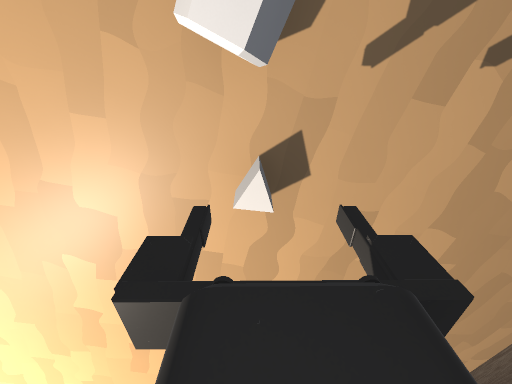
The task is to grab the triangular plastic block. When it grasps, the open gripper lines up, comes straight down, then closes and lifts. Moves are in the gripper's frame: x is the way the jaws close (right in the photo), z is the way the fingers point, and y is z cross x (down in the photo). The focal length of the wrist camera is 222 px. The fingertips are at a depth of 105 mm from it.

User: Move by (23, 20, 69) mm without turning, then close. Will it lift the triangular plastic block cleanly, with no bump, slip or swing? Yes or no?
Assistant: No

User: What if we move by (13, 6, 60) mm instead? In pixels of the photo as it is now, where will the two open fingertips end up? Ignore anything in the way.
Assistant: (243, 172) and (326, 172)

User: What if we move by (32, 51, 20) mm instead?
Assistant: (271, 259) and (361, 258)

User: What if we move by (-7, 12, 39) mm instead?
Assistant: (211, 193) and (304, 193)
